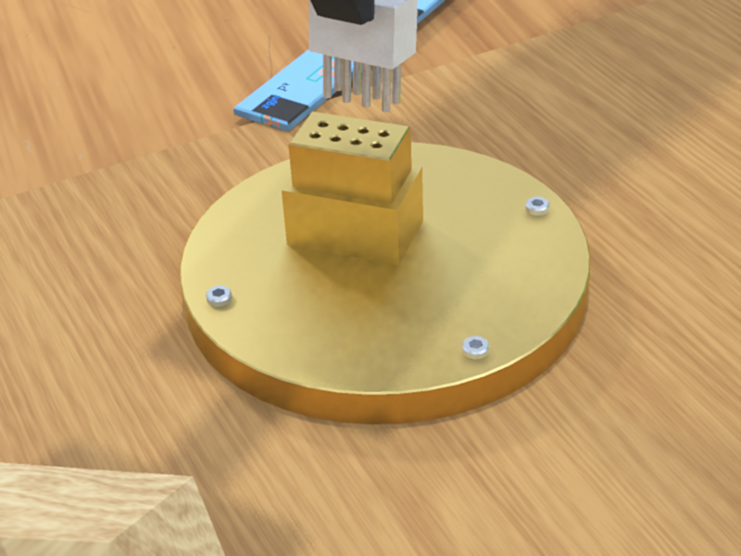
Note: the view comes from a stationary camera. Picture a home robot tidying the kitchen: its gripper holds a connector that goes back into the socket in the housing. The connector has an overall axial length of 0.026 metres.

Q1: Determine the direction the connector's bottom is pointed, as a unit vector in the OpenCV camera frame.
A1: [-0.02, 0.86, 0.52]
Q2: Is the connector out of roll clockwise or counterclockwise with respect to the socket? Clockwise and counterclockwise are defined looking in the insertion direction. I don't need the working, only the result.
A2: clockwise
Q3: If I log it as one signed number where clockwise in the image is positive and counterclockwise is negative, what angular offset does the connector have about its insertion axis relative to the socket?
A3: 8°
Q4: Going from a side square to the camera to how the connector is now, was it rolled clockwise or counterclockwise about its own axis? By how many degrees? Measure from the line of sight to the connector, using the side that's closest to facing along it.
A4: clockwise, 28°
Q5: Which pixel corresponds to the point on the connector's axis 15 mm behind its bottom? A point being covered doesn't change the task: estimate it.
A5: [362, 37]
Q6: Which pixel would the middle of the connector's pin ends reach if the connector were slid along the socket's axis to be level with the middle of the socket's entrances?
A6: [363, 131]
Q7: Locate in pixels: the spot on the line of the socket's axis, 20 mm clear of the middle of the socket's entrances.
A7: [345, 58]
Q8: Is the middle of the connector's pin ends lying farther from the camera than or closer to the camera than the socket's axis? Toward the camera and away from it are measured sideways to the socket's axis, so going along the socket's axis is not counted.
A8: farther
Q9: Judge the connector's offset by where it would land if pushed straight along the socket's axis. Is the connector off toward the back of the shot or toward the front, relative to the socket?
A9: Toward the back
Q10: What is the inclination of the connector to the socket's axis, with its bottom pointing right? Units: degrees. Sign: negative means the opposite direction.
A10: -4
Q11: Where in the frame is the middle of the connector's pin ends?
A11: [361, 99]
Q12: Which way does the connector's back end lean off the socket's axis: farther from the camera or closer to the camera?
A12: farther
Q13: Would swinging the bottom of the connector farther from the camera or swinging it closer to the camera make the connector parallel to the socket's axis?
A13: farther
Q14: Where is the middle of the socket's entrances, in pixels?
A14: [349, 134]
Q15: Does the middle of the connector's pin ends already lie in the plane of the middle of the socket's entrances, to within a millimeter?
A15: no
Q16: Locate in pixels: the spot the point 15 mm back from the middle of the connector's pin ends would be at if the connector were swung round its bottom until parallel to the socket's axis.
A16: [358, 41]
